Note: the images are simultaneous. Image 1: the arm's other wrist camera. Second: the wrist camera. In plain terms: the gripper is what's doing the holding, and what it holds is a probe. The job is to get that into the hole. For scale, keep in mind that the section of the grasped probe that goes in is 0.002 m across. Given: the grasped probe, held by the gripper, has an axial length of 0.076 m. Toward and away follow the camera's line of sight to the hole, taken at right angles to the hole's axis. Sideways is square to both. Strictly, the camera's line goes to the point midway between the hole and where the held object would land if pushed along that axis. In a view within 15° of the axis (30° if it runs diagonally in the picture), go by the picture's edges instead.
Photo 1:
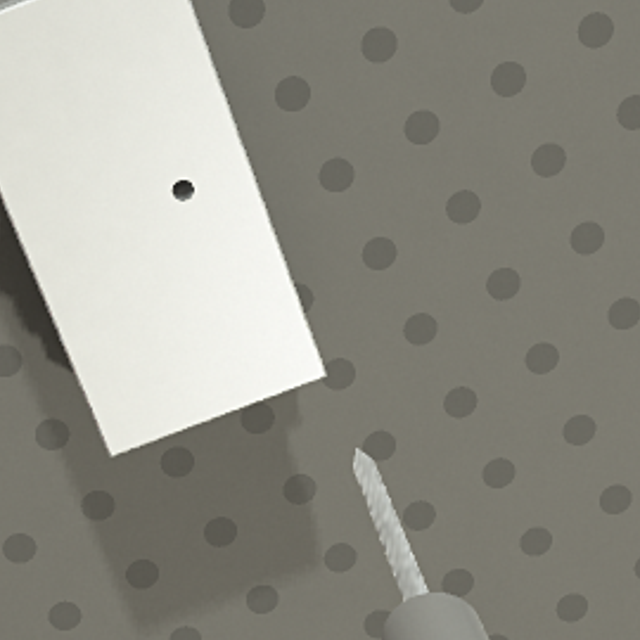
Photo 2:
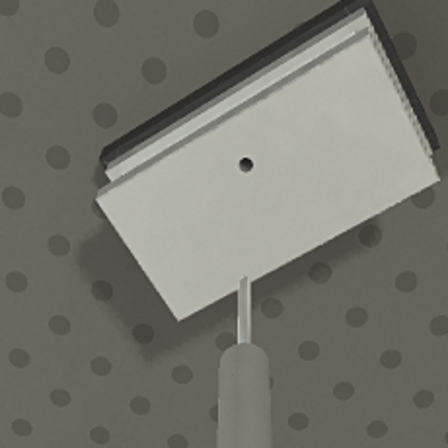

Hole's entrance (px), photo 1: (183, 190)
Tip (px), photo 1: (357, 450)
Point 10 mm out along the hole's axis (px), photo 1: (192, 211)
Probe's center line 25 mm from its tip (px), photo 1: (424, 617)
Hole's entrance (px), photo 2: (245, 165)
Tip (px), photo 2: (244, 276)
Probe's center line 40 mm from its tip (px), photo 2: (244, 414)
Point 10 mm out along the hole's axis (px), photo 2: (244, 181)
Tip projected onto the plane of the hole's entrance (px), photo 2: (256, 132)
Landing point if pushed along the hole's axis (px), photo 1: (228, 212)

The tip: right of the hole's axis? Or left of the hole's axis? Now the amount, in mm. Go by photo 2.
Right, 2 mm

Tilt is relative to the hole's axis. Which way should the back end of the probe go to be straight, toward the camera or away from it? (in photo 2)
Toward the camera, by 3°.

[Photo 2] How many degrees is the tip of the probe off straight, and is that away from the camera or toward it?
3°, toward the camera

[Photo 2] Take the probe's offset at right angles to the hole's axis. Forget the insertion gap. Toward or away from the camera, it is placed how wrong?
Too much toward the camera

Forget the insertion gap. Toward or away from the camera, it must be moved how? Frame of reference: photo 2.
Away from the camera
